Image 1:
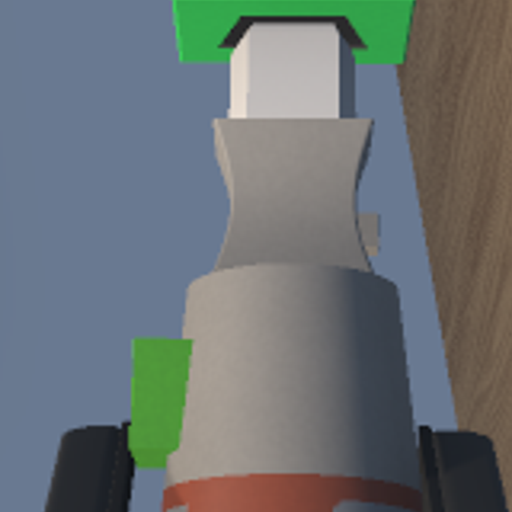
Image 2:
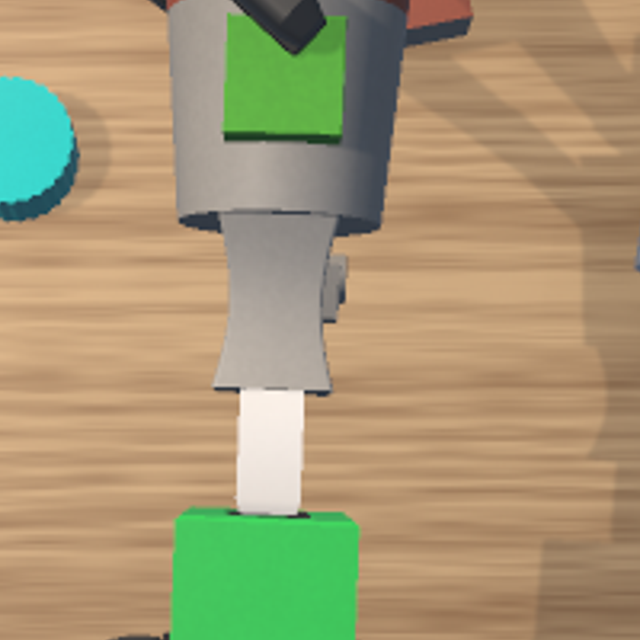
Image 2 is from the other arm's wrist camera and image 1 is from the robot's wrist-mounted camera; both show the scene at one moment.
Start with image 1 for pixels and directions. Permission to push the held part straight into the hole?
Yes. It's lined up and straight, so push it straight in.
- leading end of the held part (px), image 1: (293, 34)
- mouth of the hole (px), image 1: (293, 33)
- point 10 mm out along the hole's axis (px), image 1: (292, 121)
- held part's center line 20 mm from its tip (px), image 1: (292, 214)
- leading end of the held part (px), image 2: (267, 512)
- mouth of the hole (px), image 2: (267, 513)
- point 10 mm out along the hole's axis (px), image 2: (271, 411)
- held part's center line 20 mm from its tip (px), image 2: (275, 308)
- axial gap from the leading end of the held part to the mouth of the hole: 0 mm
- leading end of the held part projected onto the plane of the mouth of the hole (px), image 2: (267, 513)
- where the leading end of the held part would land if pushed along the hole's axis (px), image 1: (293, 33)
